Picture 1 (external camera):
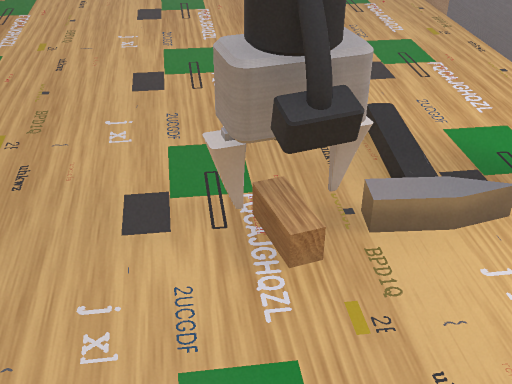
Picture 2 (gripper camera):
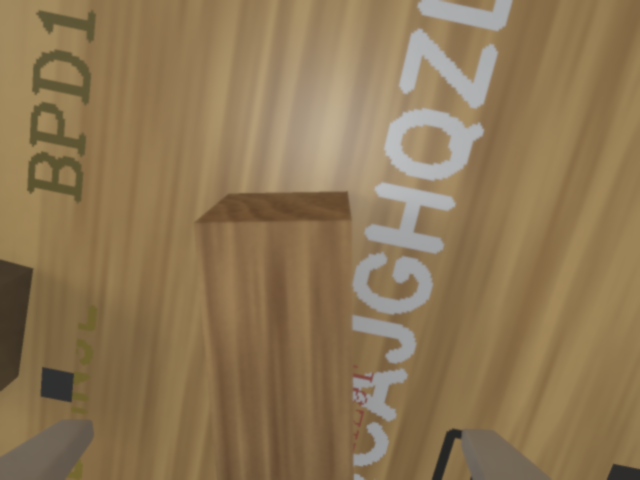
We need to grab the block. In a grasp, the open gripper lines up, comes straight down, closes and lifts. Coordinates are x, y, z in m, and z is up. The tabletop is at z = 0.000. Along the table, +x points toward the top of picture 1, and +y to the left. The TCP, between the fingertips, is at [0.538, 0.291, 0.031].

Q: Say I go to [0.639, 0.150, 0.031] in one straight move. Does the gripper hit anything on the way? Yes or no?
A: No
